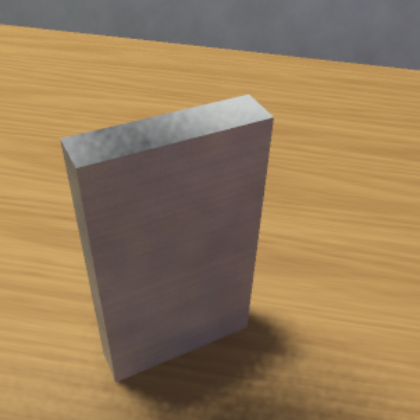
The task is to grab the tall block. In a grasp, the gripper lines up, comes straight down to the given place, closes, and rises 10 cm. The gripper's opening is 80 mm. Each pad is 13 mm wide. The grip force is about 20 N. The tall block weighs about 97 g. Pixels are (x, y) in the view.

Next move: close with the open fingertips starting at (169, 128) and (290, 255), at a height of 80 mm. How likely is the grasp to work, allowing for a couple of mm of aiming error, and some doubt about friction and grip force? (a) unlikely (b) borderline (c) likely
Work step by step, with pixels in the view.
Way in: clear.
The fingers overlap it by 30 mm from their tips.
Width at the pads: 16 mm
Once gripped, the pads press on it head-on.
Weight: about 97 g
Center of mass: (174, 254), 20 mm horizontally from the middle of where it's gripped
The pads can hold that.
Answer: c
